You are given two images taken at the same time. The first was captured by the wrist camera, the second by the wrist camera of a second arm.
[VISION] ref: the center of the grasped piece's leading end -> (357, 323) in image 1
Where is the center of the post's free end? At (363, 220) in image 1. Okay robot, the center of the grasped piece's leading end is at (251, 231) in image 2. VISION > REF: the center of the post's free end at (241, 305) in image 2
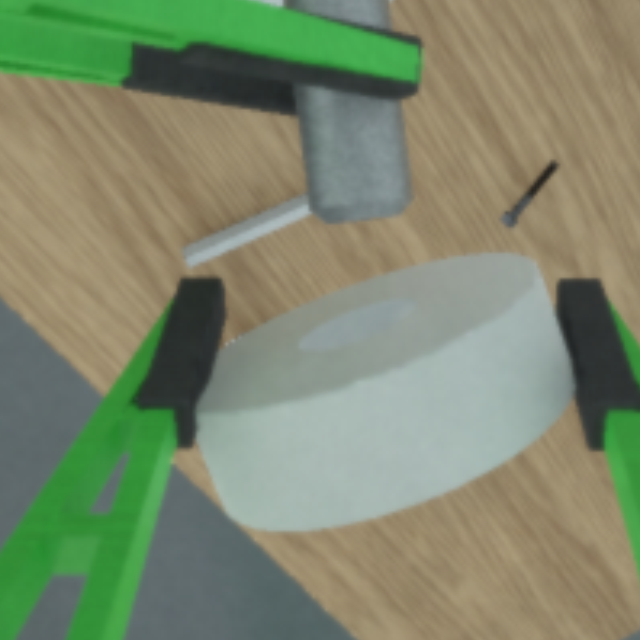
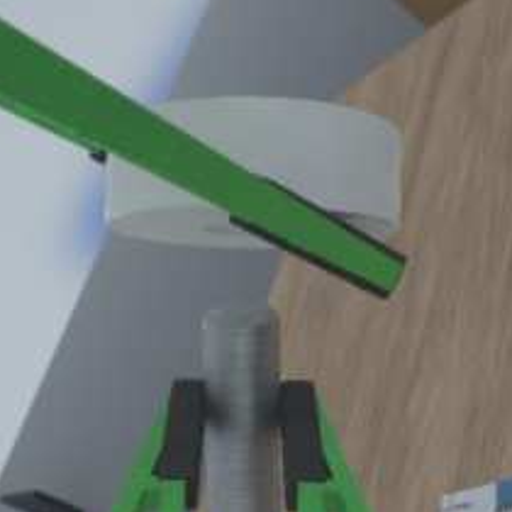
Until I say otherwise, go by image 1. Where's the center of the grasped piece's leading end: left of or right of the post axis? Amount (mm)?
Left, 2 mm
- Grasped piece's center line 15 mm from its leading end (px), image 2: (253, 141)
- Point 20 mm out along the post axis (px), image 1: (383, 375)
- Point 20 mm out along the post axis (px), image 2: (238, 188)
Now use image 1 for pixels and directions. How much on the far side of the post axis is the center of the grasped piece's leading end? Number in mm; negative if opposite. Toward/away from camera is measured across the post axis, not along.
1
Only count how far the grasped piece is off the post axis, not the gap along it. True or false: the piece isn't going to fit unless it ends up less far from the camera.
True
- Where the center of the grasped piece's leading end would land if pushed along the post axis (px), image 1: (345, 222)
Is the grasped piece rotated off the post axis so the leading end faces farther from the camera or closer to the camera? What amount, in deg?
Closer, 10.0 degrees
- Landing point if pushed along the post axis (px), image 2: (252, 307)
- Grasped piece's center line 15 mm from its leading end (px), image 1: (396, 428)
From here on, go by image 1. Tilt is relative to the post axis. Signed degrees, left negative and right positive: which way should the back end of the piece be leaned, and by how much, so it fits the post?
-12.7°
